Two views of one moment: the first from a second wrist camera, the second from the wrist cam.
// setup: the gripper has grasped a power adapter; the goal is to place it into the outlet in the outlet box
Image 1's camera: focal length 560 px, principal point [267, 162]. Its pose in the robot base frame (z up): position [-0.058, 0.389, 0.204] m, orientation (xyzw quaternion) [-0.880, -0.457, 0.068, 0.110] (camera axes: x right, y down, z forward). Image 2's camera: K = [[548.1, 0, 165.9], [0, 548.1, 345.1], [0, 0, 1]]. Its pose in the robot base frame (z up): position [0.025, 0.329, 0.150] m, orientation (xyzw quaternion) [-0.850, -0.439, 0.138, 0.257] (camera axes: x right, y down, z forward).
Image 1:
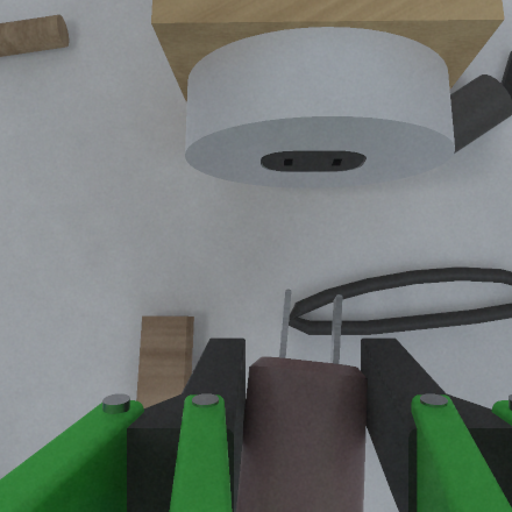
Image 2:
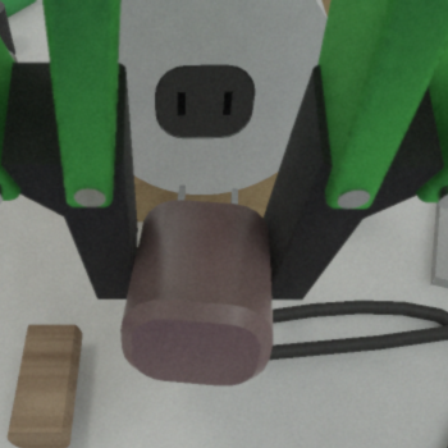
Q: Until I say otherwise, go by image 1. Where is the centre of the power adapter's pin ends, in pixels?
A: [313, 294]

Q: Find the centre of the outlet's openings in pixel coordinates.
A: [312, 162]

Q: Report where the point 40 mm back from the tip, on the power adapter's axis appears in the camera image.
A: [300, 472]

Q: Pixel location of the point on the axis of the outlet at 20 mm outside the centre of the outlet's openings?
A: [314, 238]

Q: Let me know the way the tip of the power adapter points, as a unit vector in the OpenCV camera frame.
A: [0.10, -0.91, 0.39]

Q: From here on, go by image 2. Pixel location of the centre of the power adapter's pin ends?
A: [208, 197]

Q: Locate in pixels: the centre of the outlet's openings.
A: [204, 104]

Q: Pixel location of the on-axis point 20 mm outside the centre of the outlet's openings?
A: [207, 149]

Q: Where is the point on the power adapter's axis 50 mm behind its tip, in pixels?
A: [195, 345]

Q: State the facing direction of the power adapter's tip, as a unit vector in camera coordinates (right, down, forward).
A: [0.10, -0.73, 0.67]

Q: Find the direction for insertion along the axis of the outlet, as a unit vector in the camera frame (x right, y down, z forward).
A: [0.00, -0.83, 0.56]

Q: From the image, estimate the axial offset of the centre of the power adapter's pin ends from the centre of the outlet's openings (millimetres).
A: 33.5 mm

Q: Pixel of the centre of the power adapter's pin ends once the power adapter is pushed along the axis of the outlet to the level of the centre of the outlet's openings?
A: [202, 116]

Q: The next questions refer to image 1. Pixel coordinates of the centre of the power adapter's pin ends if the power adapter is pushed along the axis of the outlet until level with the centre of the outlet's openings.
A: [310, 165]

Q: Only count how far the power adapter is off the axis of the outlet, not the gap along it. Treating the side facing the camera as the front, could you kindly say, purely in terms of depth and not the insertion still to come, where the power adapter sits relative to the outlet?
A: Behind it

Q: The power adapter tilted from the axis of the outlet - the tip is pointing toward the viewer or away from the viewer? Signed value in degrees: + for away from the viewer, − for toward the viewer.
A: 9

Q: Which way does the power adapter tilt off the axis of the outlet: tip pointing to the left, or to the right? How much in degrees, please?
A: right, 5°

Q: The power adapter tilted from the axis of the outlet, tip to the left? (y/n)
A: no

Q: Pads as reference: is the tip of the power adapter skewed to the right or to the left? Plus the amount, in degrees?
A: right, 6°

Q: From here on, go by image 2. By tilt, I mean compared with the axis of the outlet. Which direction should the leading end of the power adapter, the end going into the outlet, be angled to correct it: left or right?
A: left

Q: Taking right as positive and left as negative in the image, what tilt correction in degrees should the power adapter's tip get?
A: -5°
